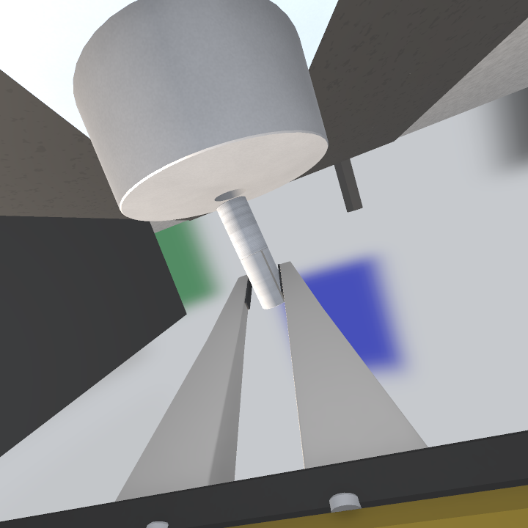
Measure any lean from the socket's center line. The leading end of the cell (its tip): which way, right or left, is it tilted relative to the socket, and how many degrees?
Left, 6°
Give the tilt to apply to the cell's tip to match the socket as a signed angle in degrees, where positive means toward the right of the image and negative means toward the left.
+6°
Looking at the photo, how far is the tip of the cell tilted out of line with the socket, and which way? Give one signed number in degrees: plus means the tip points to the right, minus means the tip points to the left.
-6°
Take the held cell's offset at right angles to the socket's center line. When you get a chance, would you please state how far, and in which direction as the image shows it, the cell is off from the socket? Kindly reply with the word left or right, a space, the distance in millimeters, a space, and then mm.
left 1 mm
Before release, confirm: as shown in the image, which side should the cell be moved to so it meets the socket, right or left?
Right
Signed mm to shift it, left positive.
-1 mm
